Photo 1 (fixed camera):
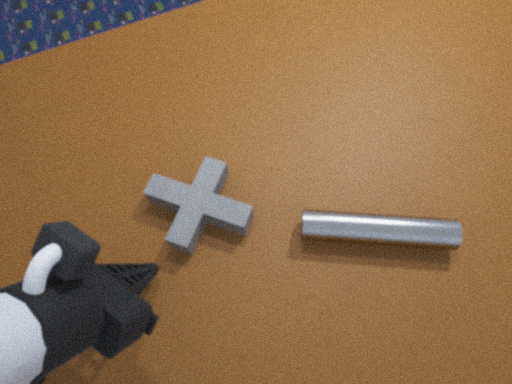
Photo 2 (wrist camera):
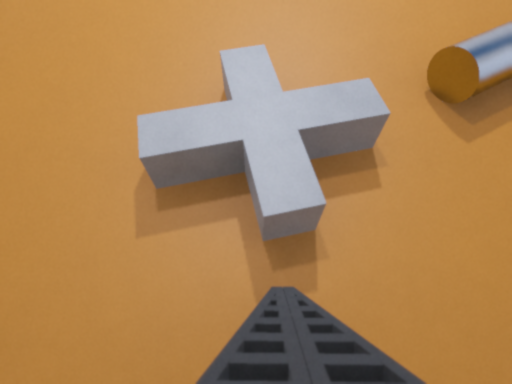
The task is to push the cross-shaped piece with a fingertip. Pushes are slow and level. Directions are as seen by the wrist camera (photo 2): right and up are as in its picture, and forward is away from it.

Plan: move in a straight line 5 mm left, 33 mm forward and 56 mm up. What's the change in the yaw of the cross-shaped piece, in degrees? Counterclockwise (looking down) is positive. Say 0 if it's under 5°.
0
